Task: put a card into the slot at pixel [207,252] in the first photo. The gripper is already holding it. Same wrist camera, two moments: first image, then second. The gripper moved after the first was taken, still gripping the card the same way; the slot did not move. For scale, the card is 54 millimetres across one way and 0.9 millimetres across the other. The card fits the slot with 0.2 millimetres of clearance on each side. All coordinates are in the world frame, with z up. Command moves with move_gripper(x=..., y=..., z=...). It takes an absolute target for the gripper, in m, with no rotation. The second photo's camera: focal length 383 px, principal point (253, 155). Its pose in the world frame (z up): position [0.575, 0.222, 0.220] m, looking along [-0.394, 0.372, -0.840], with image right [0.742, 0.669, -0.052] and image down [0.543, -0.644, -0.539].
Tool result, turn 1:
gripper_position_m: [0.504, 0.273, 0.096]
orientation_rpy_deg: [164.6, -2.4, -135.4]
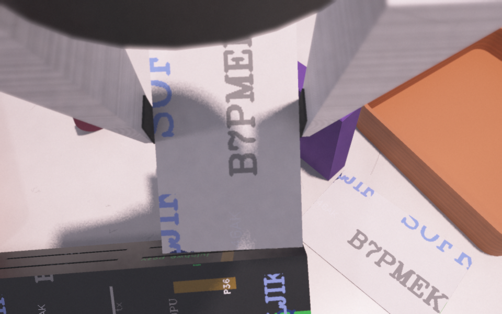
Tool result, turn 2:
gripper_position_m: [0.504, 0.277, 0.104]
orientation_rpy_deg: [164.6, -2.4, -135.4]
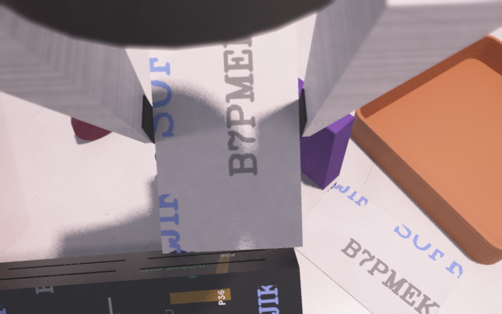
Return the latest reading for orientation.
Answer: [164.6, -2.4, -135.4]
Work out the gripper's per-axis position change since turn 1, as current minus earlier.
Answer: [0.000, 0.004, 0.008]
